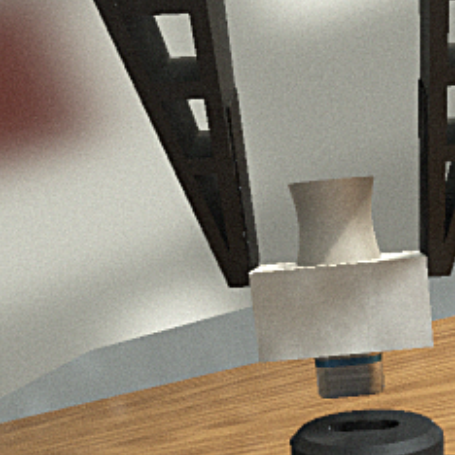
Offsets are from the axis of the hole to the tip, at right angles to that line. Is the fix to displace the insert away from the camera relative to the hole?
No

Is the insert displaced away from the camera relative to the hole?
Yes

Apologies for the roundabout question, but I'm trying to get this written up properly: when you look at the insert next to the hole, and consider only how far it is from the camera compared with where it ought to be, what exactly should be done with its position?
Move it closer to the camera

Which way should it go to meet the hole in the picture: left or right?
Right

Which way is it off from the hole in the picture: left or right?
Left

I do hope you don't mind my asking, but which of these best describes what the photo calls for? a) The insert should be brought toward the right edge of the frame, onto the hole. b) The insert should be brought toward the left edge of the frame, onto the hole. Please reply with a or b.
a

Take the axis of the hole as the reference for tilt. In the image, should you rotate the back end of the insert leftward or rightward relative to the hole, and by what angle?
Rightward, 2°
